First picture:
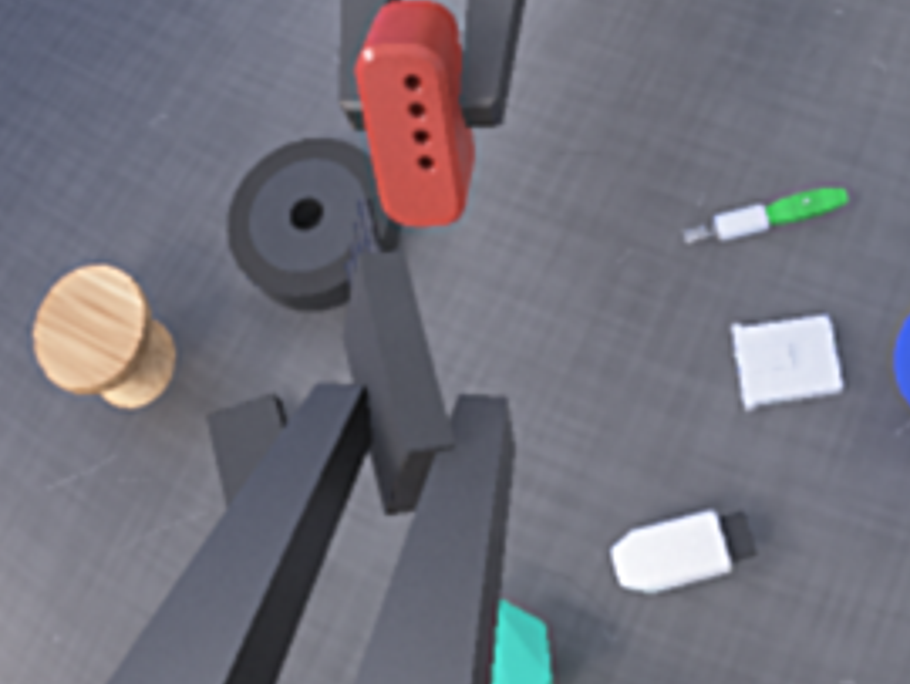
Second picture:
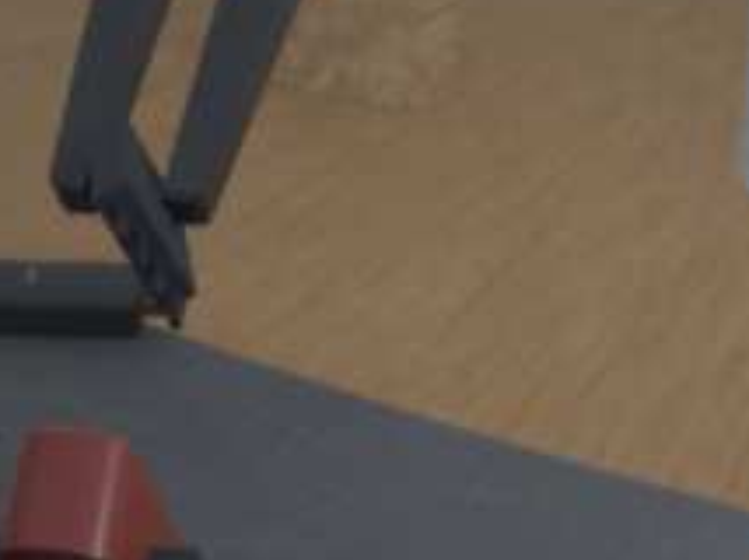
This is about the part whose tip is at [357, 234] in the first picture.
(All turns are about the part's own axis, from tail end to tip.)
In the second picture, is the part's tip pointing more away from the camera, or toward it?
toward
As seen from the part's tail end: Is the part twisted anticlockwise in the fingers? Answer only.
no
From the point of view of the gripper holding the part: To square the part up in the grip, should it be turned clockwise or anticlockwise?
anticlockwise
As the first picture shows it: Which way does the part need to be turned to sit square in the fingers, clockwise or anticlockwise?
anticlockwise
